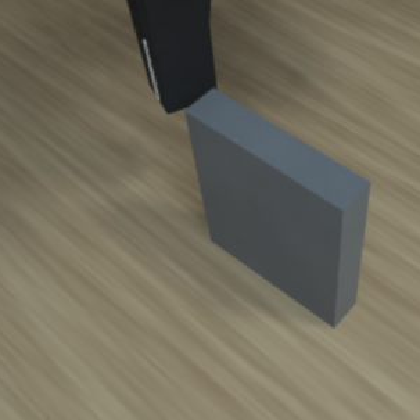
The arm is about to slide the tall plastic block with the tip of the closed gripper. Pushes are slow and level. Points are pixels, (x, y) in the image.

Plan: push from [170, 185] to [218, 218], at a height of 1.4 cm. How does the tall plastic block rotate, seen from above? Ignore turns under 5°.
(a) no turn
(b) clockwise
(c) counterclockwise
a
